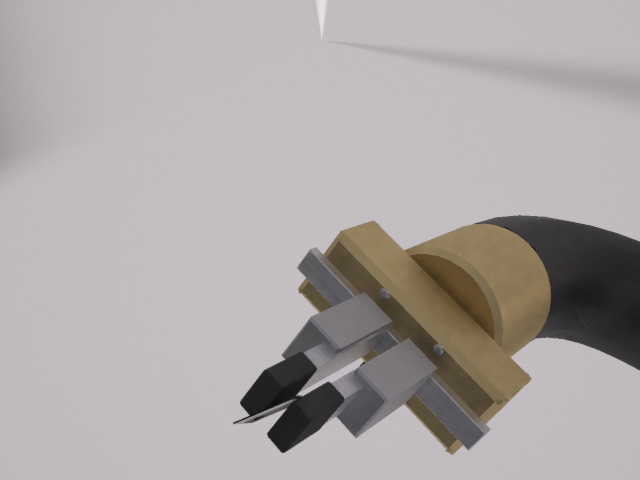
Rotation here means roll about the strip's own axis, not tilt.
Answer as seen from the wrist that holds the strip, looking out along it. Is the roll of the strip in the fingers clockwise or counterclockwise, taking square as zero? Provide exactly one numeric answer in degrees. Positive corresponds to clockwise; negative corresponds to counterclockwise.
-20.8
